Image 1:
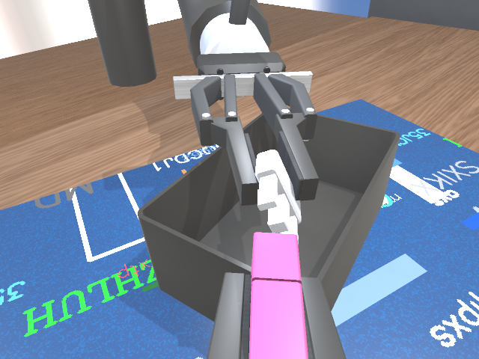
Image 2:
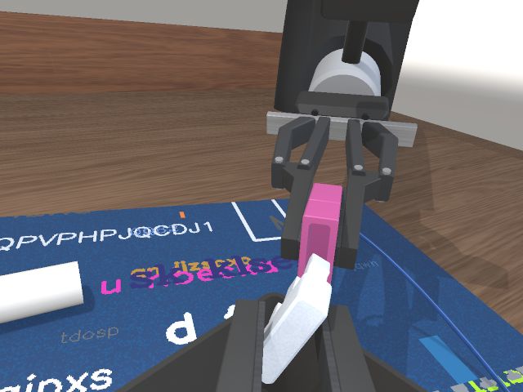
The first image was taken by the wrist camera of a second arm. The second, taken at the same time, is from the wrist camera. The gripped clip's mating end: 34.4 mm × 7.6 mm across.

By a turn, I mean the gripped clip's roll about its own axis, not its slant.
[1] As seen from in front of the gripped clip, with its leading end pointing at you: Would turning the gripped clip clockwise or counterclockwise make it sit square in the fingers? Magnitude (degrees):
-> Clockwise, 25°
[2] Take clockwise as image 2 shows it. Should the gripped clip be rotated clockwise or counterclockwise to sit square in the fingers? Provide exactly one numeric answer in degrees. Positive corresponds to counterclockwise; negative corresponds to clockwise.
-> +25
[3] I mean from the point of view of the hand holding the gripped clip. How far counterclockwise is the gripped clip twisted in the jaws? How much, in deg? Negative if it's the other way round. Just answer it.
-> -25
